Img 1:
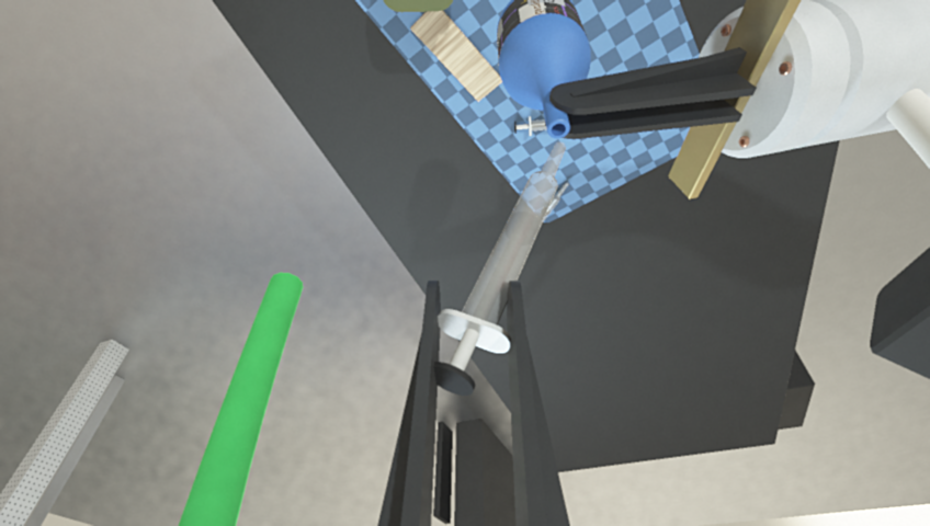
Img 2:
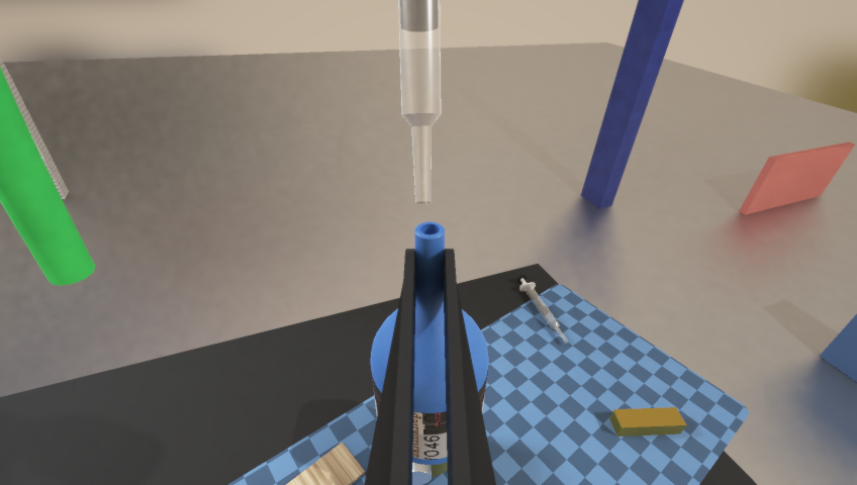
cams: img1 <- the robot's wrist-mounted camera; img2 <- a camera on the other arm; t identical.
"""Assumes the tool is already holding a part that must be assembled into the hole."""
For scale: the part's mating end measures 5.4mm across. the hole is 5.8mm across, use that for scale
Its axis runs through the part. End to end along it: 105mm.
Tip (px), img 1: (560, 146)
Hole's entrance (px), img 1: (558, 129)
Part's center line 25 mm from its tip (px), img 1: (541, 185)
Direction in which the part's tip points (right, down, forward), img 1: [0.38, -0.70, 0.60]
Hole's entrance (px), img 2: (429, 229)
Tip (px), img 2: (423, 202)
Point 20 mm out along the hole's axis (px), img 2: (429, 165)
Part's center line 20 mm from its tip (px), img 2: (421, 128)
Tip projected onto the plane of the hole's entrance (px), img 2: (423, 229)
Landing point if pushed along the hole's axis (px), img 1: (557, 133)
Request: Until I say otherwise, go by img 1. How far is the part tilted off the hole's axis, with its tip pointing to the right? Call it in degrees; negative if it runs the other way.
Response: +21
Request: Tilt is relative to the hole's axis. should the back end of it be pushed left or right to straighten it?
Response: right
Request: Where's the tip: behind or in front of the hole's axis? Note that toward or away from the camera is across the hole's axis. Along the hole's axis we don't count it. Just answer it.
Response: Behind
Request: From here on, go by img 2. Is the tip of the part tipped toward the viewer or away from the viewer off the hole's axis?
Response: Toward
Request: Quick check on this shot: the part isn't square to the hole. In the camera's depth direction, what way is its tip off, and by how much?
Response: Toward the camera, 22°
